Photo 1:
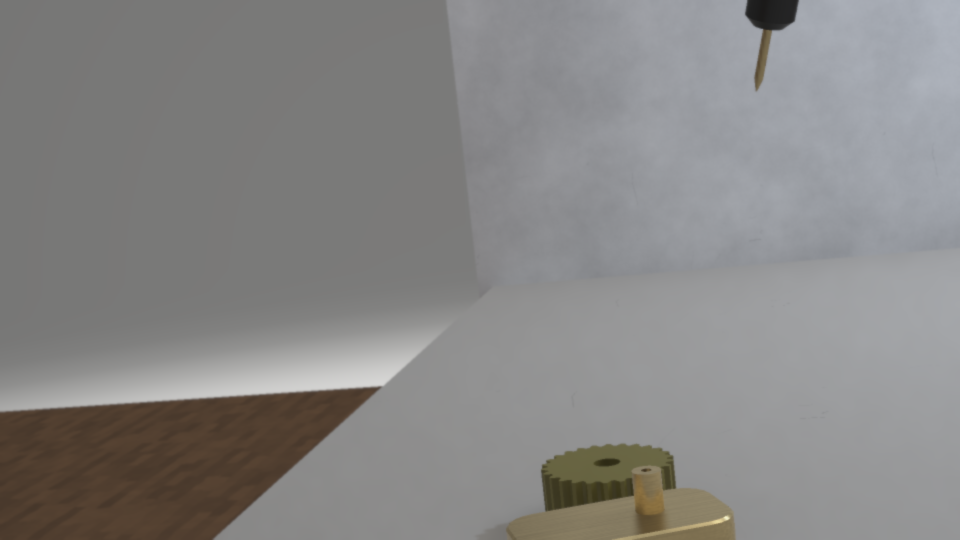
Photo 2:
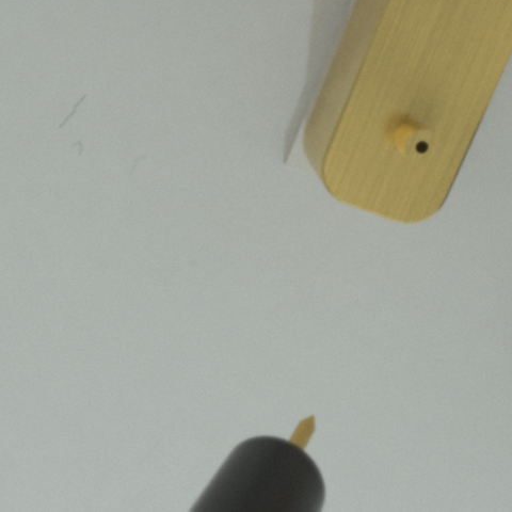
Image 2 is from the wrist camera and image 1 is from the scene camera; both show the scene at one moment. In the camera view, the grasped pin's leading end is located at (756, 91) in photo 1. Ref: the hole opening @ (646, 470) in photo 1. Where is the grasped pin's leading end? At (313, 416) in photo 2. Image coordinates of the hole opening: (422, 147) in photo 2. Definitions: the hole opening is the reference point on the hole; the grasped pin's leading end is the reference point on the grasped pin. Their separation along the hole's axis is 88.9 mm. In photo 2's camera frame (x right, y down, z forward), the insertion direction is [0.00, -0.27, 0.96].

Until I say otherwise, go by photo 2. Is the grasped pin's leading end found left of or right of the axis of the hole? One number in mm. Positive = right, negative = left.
-34.1
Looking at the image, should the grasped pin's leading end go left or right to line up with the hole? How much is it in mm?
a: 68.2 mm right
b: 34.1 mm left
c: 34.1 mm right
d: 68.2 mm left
c
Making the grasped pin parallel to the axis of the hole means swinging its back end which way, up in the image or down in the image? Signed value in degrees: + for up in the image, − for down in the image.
-1
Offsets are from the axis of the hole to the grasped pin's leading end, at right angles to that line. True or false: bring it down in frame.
False
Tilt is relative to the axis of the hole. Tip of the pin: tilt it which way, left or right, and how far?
22° to the left
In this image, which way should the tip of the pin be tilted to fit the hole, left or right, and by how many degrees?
Left, 22 degrees
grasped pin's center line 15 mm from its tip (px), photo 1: (768, 24)
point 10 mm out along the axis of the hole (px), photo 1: (642, 430)
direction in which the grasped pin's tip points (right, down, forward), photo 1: [-0.07, 0.89, 0.45]
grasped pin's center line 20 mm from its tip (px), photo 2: (263, 501)
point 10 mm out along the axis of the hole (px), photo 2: (435, 157)
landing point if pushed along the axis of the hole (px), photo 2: (251, 212)
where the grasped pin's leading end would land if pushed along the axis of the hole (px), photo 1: (788, 484)
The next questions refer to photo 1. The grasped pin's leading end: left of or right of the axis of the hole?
right
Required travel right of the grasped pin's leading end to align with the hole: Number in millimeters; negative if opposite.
-32.6
